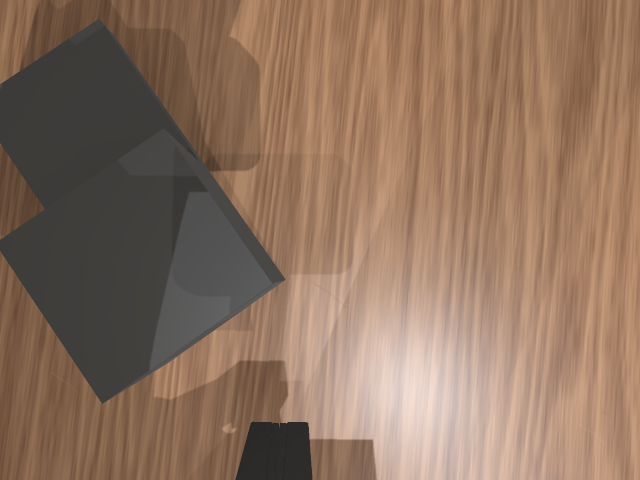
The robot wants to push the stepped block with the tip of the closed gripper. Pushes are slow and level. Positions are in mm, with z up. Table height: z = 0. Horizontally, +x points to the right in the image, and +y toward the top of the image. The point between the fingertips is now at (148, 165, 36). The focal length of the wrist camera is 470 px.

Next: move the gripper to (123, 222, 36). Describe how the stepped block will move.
It slides, and turns counterclockwise by about 10° (seen from above).

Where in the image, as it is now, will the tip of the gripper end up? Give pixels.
(197, 242)

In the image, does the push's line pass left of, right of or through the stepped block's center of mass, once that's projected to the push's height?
Right of it

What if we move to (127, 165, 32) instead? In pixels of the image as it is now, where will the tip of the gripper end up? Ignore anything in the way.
(212, 433)

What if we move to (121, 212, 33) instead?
(192, 275)

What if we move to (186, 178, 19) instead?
(400, 378)
